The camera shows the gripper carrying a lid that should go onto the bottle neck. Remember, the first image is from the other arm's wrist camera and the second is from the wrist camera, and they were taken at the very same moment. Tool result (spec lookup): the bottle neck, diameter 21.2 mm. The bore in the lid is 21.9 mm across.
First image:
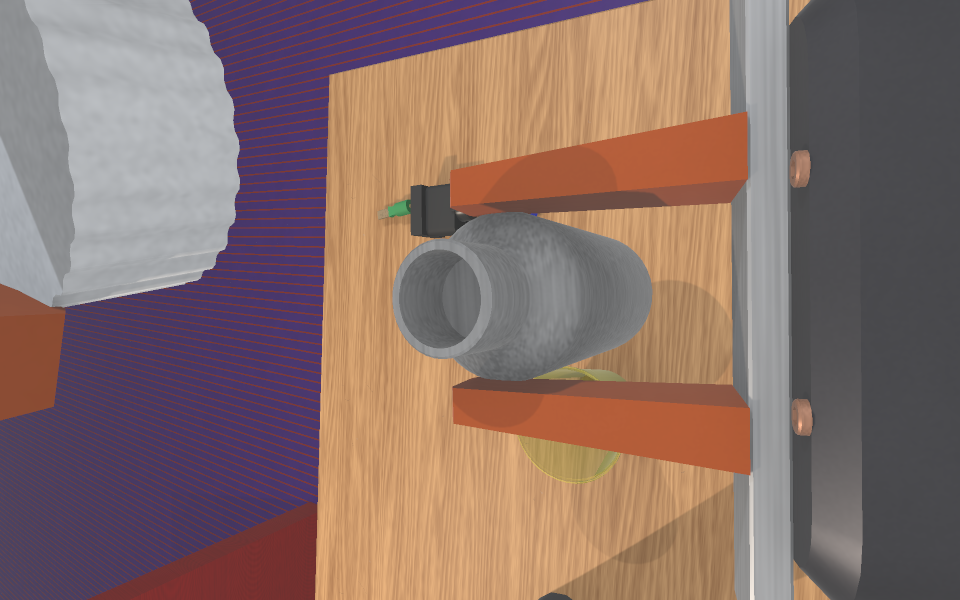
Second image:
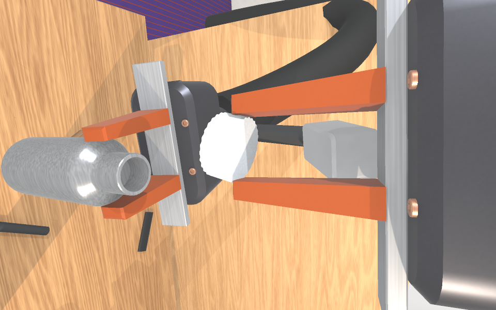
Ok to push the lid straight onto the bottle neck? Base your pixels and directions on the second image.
Not yet. Swing the lid's tail end 12 degrees up in the image, pivoting on its leading end. Shift the lid 0.0154 m down in the image and 0.0021 m farther from the camera. Then guide it straight on.
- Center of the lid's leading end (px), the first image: (147, 138)
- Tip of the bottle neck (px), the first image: (438, 299)
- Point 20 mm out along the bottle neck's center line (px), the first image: (357, 301)
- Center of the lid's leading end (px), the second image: (219, 144)
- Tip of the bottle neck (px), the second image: (135, 174)
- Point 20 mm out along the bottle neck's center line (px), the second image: (166, 177)
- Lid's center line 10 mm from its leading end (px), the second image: (240, 149)
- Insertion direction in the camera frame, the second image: [-0.90, -0.03, 0.43]
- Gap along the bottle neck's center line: 0.0492 m
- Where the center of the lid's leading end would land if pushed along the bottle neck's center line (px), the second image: (134, 143)
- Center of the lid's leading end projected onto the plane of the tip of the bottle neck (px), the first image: (450, 209)
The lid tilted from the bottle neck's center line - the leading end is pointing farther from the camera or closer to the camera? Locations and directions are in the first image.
Closer
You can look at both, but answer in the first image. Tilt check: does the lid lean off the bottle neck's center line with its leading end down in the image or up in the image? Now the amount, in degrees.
Up, 12 degrees
